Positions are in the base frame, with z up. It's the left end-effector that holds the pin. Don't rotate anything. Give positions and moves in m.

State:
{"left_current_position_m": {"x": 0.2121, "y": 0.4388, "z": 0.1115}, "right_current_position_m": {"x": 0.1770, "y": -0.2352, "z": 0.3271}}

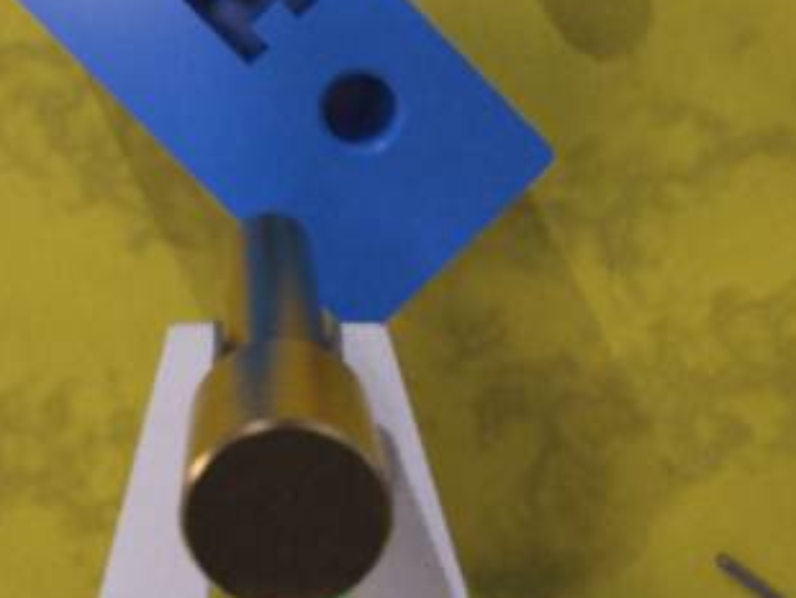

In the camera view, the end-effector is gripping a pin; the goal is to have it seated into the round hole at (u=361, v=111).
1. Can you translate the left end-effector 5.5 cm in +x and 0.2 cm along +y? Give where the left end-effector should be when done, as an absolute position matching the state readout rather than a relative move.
{"x": 0.2671, "y": 0.4408, "z": 0.1115}
